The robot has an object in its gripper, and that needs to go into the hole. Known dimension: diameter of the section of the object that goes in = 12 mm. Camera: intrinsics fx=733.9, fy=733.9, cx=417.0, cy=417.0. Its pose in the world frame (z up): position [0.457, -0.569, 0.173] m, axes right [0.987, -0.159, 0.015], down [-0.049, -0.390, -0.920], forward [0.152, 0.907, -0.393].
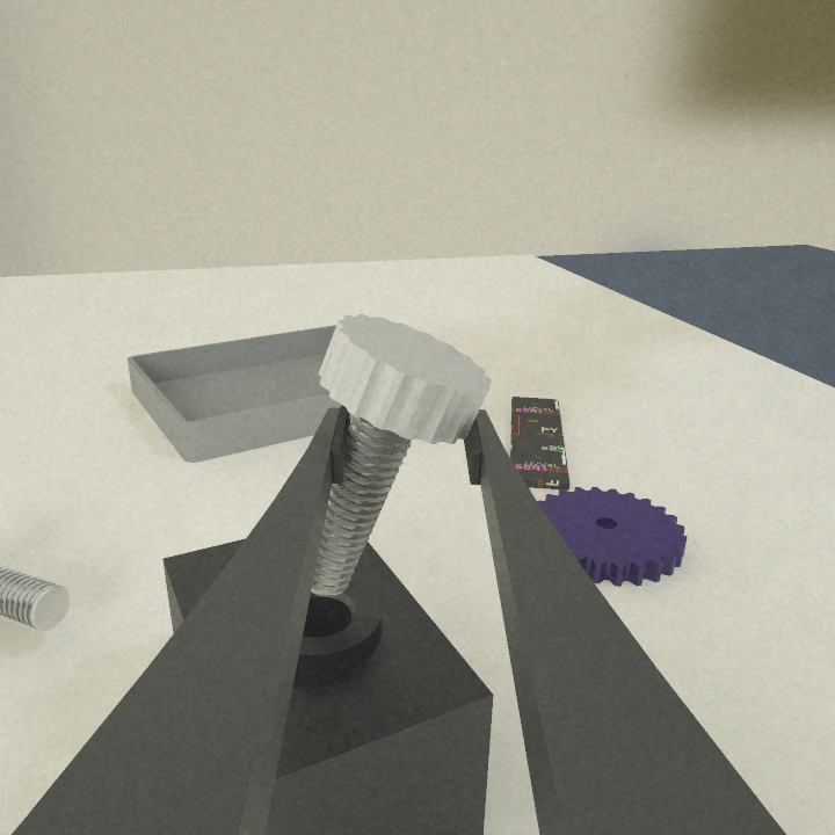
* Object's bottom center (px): (319, 577)
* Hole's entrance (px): (319, 612)
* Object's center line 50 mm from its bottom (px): (413, 356)
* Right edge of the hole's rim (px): (351, 609)
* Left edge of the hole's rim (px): (287, 614)
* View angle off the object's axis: 55°
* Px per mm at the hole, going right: 5.1
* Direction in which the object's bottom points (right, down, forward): [-0.38, 0.85, 0.36]
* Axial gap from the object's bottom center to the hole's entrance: 6.5 mm
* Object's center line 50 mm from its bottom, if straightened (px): (308, 336)
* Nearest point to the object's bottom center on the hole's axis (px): (318, 585)

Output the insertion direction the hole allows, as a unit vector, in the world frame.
[0.00, 0.00, -1.00]

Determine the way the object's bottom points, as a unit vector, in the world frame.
[-0.36, 0.05, -0.93]

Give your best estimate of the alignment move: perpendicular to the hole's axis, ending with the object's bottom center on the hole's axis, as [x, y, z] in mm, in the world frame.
[-0.3, -2.4, 0.0]

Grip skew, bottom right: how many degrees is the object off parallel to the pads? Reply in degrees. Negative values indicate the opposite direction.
-21

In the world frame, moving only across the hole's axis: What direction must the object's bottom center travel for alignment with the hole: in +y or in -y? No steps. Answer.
-y

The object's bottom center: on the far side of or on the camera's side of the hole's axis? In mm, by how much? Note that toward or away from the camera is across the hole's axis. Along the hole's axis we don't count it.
Far side, 2.4 mm
